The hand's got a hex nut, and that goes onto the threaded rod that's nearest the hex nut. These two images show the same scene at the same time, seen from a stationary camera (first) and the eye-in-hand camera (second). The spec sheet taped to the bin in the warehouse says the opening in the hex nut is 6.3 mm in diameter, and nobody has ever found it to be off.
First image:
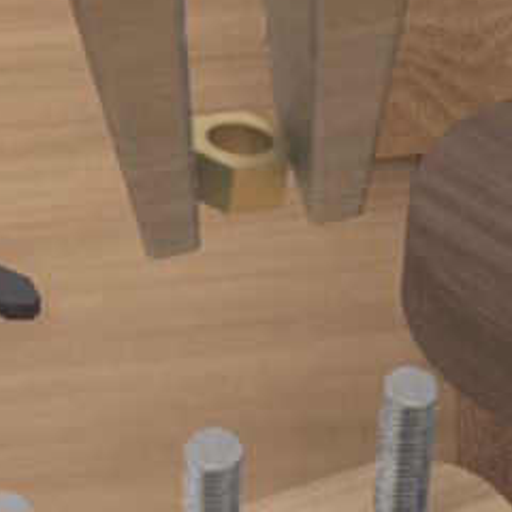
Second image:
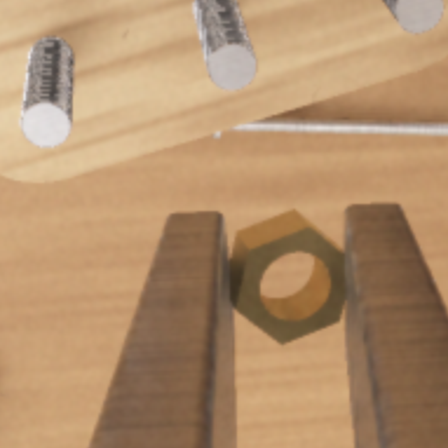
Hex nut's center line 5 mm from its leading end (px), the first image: [239, 139]
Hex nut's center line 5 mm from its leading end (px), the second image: [295, 286]

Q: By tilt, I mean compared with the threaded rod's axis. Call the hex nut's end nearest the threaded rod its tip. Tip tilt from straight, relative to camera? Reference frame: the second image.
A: 7.8° away from the camera.

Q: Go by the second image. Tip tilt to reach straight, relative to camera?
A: 7.8° toward the camera.
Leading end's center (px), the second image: [280, 265]
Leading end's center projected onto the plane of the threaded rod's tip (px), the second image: [235, 100]
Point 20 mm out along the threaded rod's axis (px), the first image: [218, 300]

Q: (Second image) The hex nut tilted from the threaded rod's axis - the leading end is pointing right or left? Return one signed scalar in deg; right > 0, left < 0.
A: -9.1
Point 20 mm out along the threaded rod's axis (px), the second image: [253, 140]

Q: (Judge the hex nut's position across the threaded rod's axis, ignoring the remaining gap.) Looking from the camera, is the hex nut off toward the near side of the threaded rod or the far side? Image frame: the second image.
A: Far side

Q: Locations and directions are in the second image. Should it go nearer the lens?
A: Yes
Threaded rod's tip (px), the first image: [213, 446]
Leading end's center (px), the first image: [233, 187]
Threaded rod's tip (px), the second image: [232, 68]
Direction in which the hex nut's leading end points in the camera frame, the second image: [-0.27, -0.35, 0.90]
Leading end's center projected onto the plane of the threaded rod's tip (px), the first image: [222, 476]

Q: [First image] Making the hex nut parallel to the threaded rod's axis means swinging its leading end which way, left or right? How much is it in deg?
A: Right, 5.2 degrees

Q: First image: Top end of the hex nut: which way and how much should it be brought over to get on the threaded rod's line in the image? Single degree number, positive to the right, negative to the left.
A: -5.2°
